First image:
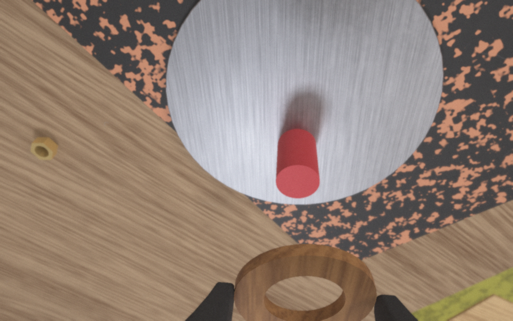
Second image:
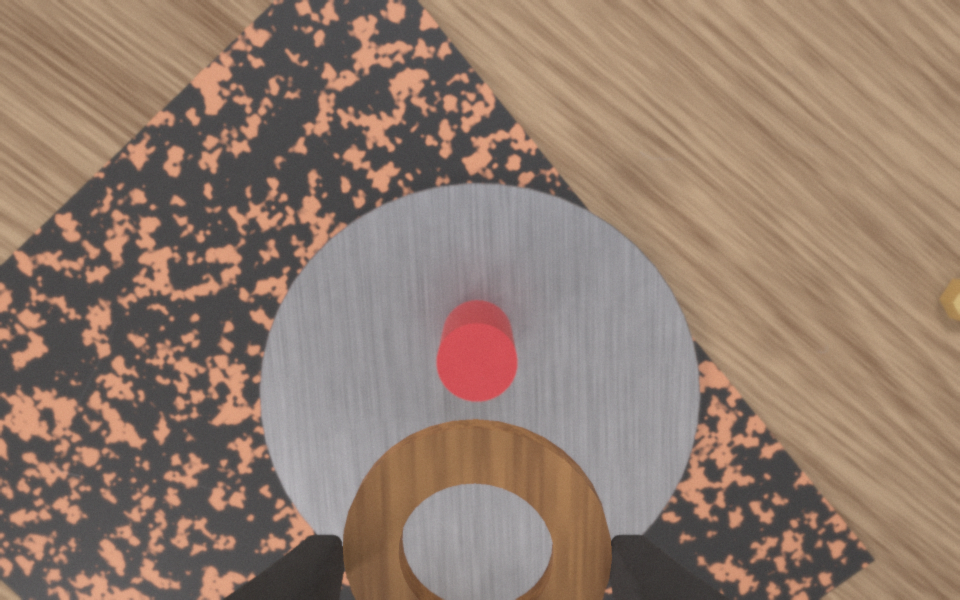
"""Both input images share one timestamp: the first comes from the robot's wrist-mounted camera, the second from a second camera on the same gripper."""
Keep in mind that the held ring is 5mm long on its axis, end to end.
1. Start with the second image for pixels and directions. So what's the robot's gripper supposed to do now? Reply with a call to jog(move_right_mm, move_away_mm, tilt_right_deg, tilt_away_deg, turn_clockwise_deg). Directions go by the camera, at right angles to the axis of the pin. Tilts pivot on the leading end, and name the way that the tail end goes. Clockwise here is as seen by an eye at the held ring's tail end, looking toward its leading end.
jog(-0.5, -12.6, 3, -1, 0)
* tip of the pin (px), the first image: [297, 182]
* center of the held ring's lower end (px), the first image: [303, 288]
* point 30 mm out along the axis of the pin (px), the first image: [298, 226]
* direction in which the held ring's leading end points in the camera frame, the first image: [0.03, -0.60, 0.80]
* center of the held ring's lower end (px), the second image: [477, 540]
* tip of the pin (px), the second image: [477, 362]
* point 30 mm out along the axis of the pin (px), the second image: [476, 399]
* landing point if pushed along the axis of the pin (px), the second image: [478, 406]
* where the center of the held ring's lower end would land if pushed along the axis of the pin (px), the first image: [299, 162]
